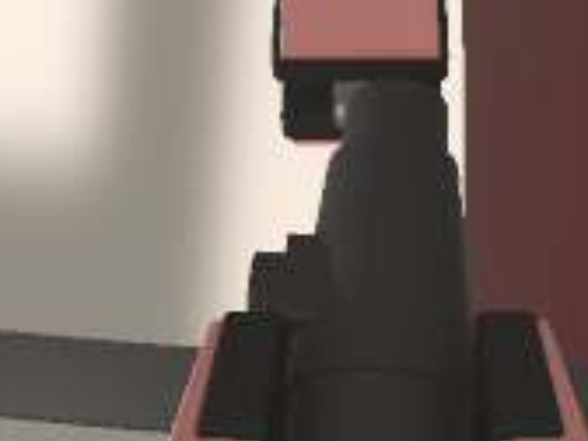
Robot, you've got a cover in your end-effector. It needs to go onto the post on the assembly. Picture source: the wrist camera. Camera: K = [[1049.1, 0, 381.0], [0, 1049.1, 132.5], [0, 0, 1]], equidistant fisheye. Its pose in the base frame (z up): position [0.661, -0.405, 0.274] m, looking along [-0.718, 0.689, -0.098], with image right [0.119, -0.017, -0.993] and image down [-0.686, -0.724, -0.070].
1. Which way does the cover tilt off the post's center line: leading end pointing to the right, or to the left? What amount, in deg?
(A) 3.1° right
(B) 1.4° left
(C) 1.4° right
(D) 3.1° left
A
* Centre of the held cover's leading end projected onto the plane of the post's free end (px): (396, 93)
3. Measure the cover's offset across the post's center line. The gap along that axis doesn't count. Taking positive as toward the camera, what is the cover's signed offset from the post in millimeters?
+7.4 mm
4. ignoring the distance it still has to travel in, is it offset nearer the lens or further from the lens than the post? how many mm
nearer the lens, 7.4 mm
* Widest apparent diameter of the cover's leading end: 104 px
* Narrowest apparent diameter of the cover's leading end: 63 px
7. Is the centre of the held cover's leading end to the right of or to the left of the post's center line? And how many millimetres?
5.1 mm right
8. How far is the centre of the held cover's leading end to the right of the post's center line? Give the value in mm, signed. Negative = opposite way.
5.1
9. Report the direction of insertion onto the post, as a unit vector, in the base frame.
[0.11, 0.99, 0.00]
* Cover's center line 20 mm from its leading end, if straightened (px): (398, 232)
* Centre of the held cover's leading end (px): (396, 109)
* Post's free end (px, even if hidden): (361, 125)
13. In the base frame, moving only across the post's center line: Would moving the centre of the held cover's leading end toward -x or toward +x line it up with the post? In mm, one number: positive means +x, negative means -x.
-7.9
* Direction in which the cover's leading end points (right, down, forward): [0.05, -0.81, 0.59]
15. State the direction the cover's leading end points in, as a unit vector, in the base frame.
[0.14, 0.99, -0.05]
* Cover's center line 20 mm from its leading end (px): (389, 233)
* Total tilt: 3.3°
